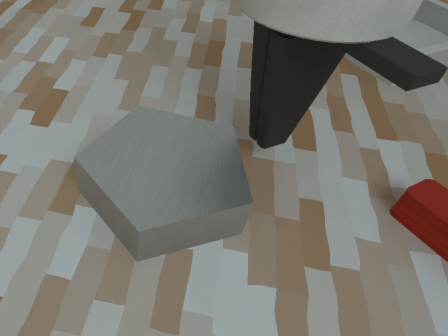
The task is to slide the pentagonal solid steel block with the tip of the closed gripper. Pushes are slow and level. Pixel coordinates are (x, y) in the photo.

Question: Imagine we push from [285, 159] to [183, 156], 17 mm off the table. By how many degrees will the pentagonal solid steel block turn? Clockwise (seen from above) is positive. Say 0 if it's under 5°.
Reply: -16
